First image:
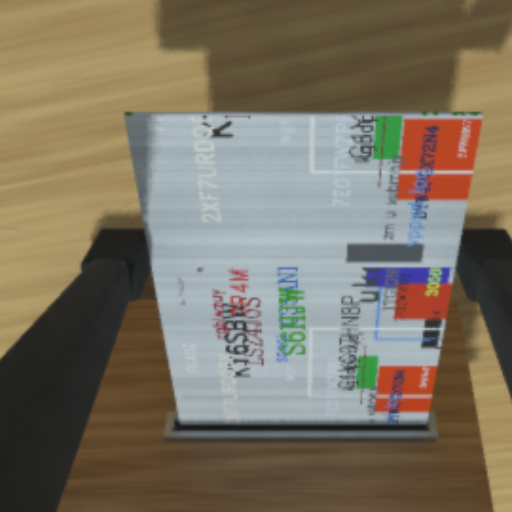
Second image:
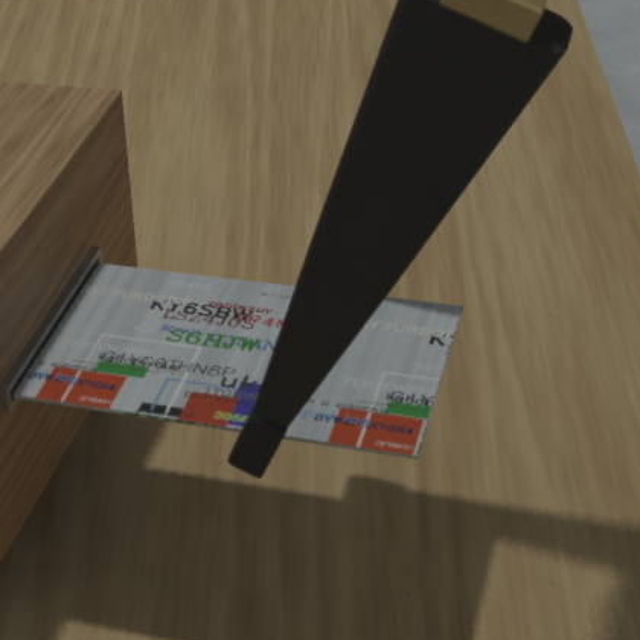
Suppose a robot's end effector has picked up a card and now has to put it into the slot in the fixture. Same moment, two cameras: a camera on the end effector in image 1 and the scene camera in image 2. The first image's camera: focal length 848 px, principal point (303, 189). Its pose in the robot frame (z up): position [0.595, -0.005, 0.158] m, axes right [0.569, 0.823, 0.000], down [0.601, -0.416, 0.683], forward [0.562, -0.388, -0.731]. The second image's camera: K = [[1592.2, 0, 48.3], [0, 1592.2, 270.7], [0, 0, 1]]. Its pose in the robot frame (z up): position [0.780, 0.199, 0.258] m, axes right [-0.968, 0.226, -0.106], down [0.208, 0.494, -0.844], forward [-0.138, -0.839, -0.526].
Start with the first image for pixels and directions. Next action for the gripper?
It's lined up and straight, so guide it straight in.
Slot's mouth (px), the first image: (300, 424)
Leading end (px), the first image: (303, 423)
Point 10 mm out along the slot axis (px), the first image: (300, 398)
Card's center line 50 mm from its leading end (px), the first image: (303, 271)
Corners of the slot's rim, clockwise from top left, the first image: (174, 419), (427, 418), (428, 429), (173, 429)
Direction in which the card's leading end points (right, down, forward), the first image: [0.00, 0.73, 0.68]
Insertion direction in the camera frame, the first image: [0.00, 0.73, 0.68]
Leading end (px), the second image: (58, 326)
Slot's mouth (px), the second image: (58, 324)
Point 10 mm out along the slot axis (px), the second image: (99, 330)
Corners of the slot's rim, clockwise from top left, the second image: (99, 256), (100, 265), (12, 401), (10, 391)
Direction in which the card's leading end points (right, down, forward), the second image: [-0.93, -0.11, 0.36]
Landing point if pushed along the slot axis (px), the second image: (57, 326)
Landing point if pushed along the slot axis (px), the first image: (303, 423)
